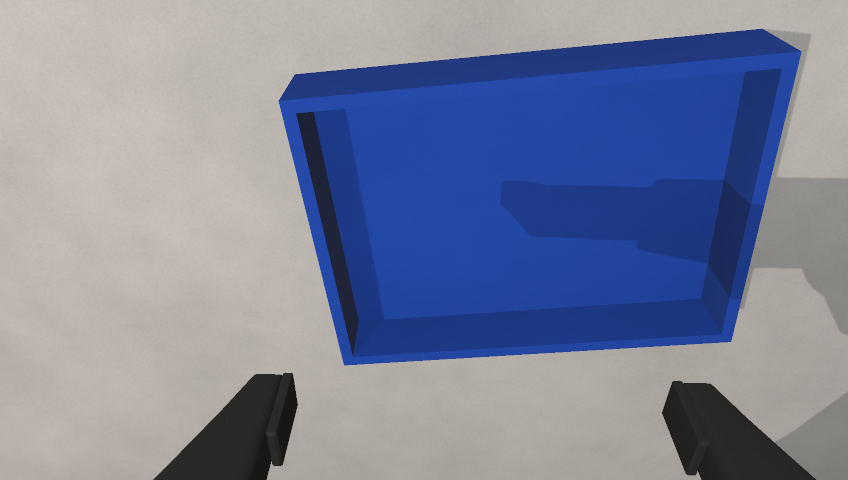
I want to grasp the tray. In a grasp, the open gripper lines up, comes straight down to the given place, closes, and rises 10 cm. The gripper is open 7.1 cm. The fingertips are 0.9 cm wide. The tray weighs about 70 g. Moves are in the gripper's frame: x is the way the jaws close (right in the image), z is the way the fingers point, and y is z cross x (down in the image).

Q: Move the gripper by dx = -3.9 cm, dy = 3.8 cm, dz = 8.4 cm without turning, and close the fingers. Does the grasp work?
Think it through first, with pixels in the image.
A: Open fingertips: (244, 278) and (449, 282)
Their height above the table: 1.6 cm
Way in: clear.
The fingers overlap it by 0.6 cm from their tips.
Width at the pads: 0.4 cm
Once gripped, the pads press on it head-on.
Weight: about 70 g
Center of mass: (526, 210), 6.9 cm horizontally from the middle of where it's gripped
The pads can hold that.
Answer: Yes.

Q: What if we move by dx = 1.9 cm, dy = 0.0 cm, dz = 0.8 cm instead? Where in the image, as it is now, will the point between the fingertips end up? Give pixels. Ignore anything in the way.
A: (569, 362)

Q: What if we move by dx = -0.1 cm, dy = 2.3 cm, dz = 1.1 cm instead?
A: (468, 423)
